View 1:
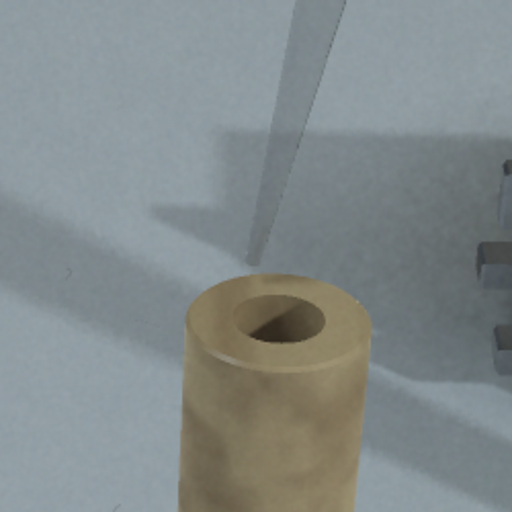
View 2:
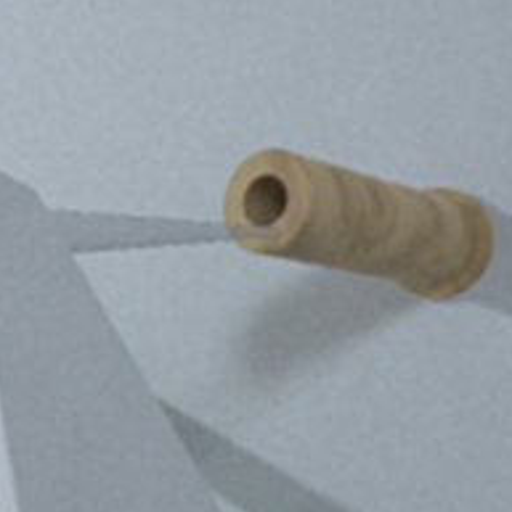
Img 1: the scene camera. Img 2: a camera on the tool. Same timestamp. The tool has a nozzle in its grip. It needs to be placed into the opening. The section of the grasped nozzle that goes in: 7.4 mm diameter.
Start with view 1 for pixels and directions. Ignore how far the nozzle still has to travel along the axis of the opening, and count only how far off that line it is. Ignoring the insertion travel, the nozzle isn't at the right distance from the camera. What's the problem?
It's too far from the camera.

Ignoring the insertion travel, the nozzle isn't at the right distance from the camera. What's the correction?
Bring it closer to the camera.

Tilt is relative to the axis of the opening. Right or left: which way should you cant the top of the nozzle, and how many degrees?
Left, 10 degrees

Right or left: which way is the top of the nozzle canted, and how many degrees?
Right, 10 degrees

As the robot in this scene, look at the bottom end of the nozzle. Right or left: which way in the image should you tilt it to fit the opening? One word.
right

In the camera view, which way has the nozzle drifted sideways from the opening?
To the left

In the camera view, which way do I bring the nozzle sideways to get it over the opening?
To the right

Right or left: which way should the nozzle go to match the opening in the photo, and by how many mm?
Right, 3 mm

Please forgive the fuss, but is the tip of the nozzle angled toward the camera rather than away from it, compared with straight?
Yes

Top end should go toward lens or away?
toward
